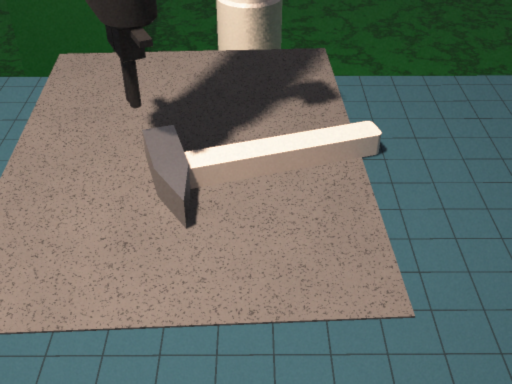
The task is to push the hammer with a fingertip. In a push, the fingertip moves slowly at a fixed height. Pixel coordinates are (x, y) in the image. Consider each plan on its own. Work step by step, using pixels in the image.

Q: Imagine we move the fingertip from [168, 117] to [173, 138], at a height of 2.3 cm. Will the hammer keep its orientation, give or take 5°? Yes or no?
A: Center of mass: [180, 166]
Looking along the push, its line passes 0.1 cm right of the center of mass.
That leaves almost no lever to turn it.
Answer: Yes

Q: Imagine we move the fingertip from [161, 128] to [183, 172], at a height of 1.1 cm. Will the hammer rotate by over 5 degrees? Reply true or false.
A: Center of mass: [180, 166]
Looking along the push, its line passes 0.1 cm left of the center of mass.
That leaves almost no lever to turn it.
Answer: false

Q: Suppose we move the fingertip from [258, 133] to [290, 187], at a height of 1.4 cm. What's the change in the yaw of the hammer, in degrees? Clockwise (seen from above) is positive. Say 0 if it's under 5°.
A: Center of mass: [180, 166]
Looking along the push, its line passes 7.8 cm left of the center of mass.
Pushing on the left turns it clockwise.
Answer: 41
